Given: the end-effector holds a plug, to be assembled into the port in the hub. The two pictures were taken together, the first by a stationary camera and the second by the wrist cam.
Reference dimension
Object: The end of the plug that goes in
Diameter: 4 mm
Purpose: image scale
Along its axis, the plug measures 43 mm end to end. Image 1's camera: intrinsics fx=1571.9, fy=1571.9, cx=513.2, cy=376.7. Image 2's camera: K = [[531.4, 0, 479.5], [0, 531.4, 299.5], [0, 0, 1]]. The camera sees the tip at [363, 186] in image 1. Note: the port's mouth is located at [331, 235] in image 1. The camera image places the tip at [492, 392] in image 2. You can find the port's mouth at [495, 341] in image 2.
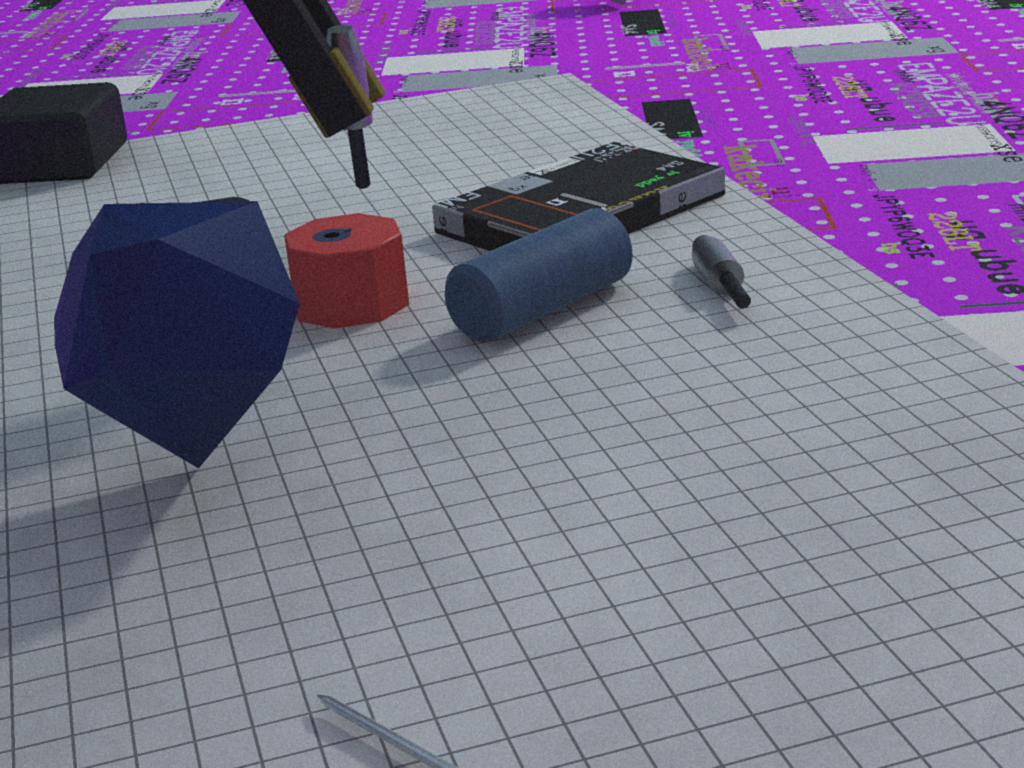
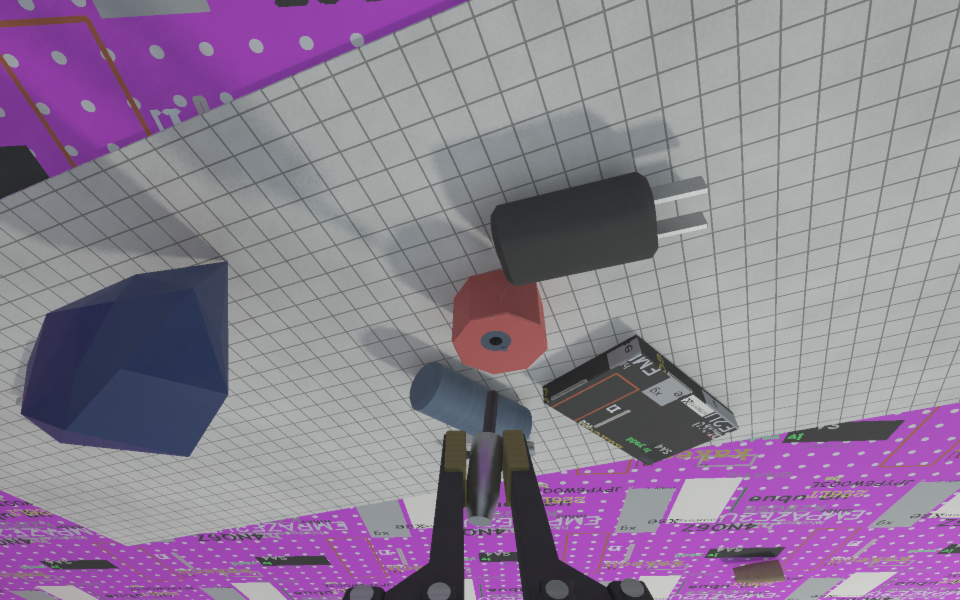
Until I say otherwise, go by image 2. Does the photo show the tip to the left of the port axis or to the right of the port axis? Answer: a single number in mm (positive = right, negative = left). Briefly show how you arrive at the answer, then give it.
Tip at [492, 392], port at [495, 341]
Gap along the axis ≈ 13.5 mm
Pushed straight in, it lands at [492, 360]
Its miss has a component of 3.9 px left
Scale that way ≈ 2.91 px/mm
Offset = 3.9 / 2.91 = 1.3 mm
Answer: -1.3

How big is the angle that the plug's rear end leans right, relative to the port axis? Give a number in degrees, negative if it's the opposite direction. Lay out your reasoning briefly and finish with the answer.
Tip at [492, 392]
30 mm back along its center line: [484, 476]
If it were straight, that would be at [494, 477]
The difference has a component of 10.2 px left
At about 3.42 px/mm, that's 10.2 / 3.42 = 3.0 mm
Its rear end leans asin(3.0 / 30) = 6° that way, so its tip points right
Answer: -6

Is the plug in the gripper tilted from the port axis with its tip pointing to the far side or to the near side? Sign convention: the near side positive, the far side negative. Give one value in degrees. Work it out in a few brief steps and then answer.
If it were straight, the plug would be seen about 55° from end-on
It's seen about 55° from end-on
Its rear end leans 55 - 55 = 0°
Answer: 0

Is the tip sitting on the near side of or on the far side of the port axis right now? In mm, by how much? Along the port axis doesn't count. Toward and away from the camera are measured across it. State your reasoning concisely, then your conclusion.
Image 2: tip at [492, 392], port at [495, 341]
Image 1: tip at [363, 186], port at [331, 235]
Let g be the gap along the axis, d the offset away from image 2's camera, and s the offset to the right in image 2
s ≈ -1.3 mm
In image 2 it looks 17.0 mm out along the axis: 0.76 g + 0.65 d = 17.0
In image 1 it looks 9.9 mm across the axis (right is positive): 0.98 d + 0.18 s = 9.9
Solving: g = 13.5 mm, d = 10.3 mm
Answer: 10.3 mm to the far side
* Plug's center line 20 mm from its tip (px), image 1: [352, 115]
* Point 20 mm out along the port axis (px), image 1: [322, 163]
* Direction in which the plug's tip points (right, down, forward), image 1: [0.09, 0.86, 0.51]
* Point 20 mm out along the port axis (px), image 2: [497, 390]
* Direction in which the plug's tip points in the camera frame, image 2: [0.10, -0.70, 0.71]
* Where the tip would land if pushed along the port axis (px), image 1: [369, 234]

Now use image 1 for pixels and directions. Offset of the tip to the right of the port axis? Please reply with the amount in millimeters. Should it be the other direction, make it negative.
10.0

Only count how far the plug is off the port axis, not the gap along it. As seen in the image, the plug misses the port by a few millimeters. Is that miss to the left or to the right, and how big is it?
To the right, 10.0 mm
